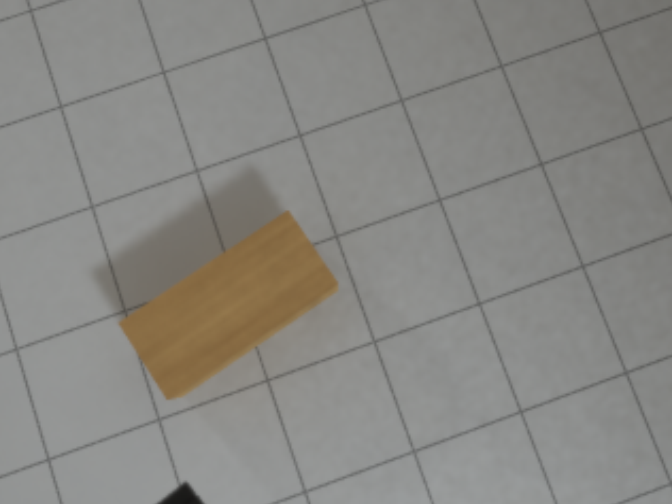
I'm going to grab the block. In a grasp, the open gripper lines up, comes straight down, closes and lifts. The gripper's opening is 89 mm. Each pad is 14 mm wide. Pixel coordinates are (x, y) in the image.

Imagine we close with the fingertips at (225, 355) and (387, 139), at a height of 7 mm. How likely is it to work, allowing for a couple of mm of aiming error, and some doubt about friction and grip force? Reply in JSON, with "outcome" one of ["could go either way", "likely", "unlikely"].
{"outcome": "unlikely"}
